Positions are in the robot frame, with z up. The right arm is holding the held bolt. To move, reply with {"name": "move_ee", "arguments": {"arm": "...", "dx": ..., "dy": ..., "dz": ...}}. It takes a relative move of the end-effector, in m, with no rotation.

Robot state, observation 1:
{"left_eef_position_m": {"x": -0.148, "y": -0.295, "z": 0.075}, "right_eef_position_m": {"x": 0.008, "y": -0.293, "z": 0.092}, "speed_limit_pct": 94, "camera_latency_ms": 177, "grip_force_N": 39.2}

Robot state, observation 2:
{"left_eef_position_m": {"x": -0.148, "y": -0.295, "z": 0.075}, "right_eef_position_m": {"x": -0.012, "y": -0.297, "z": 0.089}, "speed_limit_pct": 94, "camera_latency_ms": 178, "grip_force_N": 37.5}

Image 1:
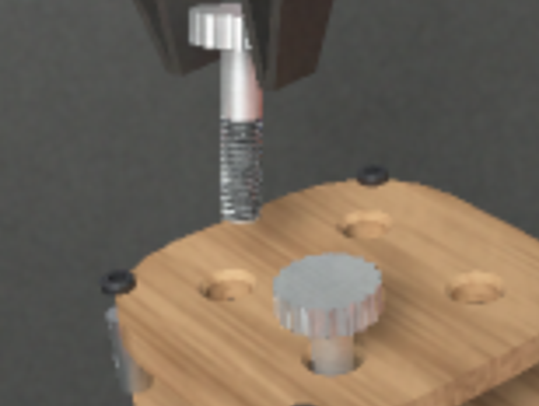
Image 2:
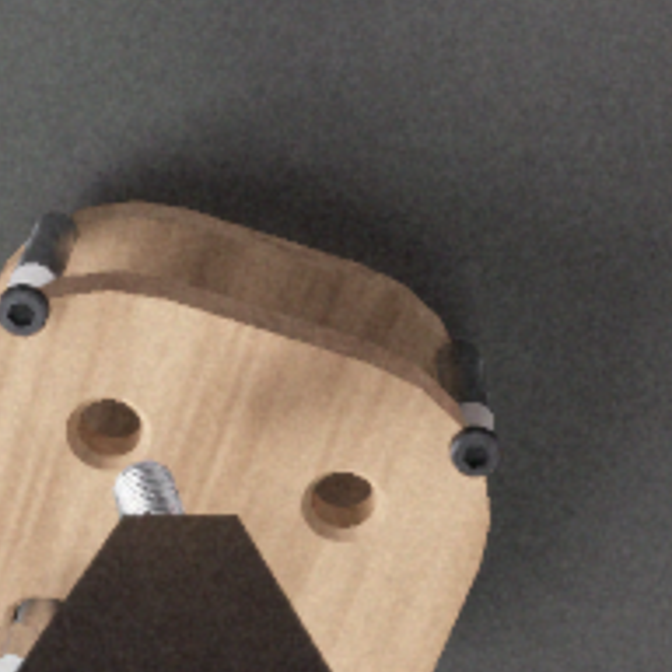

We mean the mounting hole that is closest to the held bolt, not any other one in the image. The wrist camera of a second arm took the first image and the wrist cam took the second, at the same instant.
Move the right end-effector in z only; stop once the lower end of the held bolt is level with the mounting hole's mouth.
{"name": "move_ee", "arguments": {"arm": "right", "dx": 0.000, "dy": 0.000, "dz": -0.009}}
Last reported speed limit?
94%
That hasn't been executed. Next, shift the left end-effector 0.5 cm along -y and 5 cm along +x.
{"name": "move_ee", "arguments": {"arm": "left", "dx": 0.050, "dy": -0.005, "dz": 0.000}}
